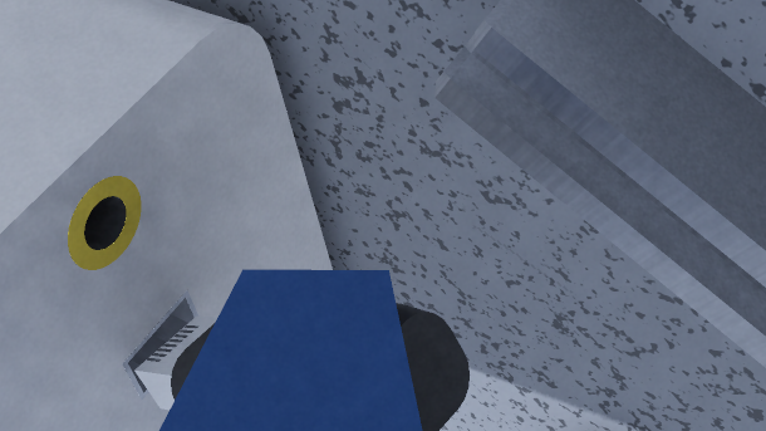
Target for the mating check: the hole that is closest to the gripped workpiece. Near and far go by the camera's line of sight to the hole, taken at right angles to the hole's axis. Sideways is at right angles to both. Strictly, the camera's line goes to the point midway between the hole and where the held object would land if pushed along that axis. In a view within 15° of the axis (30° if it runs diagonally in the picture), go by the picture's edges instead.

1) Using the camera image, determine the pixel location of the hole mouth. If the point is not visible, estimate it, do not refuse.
(164, 344)
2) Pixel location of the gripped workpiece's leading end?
(177, 361)
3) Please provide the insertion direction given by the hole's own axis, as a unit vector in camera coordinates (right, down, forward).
[-0.83, -0.30, 0.48]
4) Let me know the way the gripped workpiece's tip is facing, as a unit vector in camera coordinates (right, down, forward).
[-0.61, 0.09, 0.78]
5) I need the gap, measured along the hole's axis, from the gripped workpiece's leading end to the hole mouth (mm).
4
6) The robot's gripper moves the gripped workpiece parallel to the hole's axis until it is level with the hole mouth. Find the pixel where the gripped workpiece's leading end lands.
(159, 351)
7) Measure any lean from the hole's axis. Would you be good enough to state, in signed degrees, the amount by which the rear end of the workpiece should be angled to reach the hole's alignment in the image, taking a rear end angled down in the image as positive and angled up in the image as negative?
+10°
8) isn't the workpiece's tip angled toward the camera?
no
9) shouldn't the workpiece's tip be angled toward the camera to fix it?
yes
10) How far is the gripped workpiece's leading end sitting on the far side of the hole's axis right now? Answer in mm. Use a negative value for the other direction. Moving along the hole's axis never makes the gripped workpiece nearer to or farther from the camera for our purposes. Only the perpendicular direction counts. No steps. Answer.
0
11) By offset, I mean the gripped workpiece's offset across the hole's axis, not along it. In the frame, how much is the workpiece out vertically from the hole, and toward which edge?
1 mm, toward the bottom edge
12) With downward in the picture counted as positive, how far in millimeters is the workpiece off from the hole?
+1 mm
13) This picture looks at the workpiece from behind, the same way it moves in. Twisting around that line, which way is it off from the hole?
Clockwise.
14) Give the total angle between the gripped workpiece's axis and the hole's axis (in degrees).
31
